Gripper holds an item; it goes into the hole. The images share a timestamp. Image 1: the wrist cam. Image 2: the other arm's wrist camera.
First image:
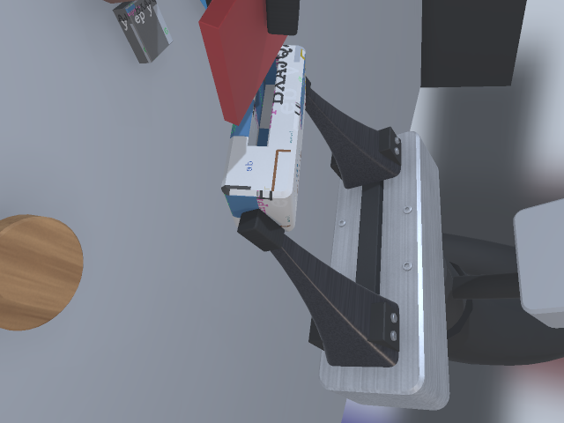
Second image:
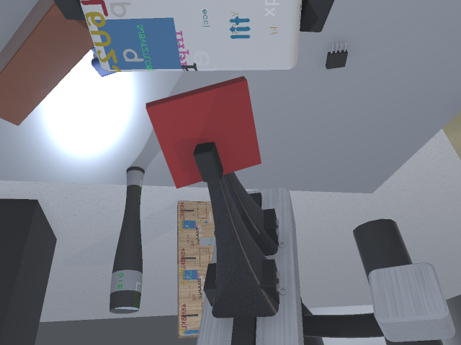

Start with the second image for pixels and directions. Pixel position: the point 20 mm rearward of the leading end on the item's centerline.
(207, 132)
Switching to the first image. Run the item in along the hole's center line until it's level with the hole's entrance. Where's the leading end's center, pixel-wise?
(263, 101)
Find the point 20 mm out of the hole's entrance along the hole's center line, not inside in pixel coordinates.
(258, 54)
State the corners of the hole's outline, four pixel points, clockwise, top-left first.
(261, 53), (278, 53), (266, 145), (247, 144)
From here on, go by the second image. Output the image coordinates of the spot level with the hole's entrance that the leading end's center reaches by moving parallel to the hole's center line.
(191, 57)
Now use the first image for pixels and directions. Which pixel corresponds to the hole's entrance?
(264, 96)
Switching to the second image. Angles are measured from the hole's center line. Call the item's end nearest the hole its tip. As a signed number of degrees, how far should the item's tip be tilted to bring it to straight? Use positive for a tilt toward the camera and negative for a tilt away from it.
+6°
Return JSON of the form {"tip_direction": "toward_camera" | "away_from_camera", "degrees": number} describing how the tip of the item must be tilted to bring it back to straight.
{"tip_direction": "toward_camera", "degrees": 6}
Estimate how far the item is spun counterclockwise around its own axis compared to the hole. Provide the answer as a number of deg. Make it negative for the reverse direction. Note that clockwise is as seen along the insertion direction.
-19
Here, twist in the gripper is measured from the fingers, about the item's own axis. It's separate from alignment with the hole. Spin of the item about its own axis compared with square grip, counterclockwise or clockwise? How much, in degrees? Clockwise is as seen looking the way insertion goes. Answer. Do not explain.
Clockwise, 19 degrees
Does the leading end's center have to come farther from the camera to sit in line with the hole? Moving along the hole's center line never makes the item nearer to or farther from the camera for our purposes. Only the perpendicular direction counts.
Yes
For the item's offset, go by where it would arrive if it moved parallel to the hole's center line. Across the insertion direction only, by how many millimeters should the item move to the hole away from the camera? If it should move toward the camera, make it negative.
+1 mm
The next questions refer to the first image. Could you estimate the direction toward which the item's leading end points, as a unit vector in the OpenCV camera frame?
[0.00, 0.31, 0.95]
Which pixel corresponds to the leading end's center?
(259, 72)
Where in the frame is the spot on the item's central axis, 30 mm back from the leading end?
(253, 3)
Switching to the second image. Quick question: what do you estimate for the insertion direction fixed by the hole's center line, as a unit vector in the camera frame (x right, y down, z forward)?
[-0.06, -0.75, -0.66]
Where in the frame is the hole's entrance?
(184, 57)
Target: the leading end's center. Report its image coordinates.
(196, 91)
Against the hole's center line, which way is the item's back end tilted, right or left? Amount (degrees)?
Right, 7 degrees
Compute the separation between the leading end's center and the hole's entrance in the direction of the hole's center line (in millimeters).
15 mm
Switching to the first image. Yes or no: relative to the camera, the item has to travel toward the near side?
No
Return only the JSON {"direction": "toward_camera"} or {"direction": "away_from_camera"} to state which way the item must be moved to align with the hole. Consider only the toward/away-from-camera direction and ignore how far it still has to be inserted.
{"direction": "away_from_camera"}
